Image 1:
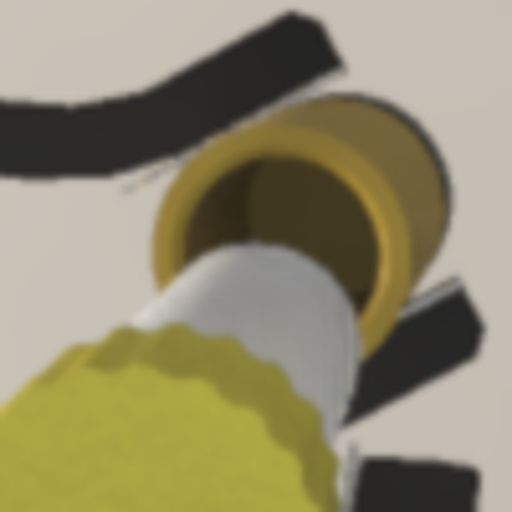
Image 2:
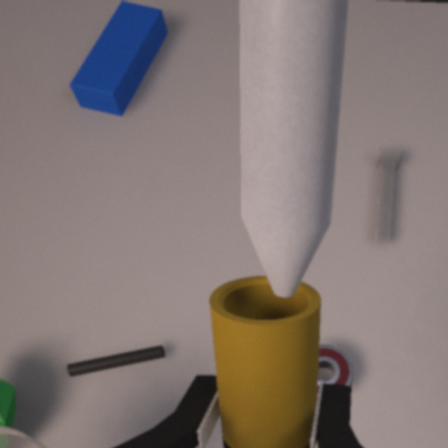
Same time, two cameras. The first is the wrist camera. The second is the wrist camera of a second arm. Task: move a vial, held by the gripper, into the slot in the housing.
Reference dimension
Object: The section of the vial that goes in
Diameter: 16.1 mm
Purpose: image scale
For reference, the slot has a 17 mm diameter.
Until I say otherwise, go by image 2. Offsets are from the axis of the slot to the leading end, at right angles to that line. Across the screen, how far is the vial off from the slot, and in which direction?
3.6 mm to the right
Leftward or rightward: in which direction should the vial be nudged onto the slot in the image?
Leftward
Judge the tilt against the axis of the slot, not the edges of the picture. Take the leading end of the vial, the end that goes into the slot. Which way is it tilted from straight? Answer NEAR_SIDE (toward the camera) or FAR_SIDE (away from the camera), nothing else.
NEAR_SIDE
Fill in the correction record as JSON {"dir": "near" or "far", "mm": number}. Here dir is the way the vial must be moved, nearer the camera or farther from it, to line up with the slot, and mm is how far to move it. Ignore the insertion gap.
{"dir": "far", "mm": 2.9}
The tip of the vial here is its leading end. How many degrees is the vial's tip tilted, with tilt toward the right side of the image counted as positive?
-2.3°
